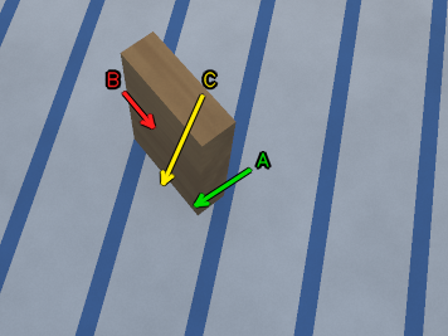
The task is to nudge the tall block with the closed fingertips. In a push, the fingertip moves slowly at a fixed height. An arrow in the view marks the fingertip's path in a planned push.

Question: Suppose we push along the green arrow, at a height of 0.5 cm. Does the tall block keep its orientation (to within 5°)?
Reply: No
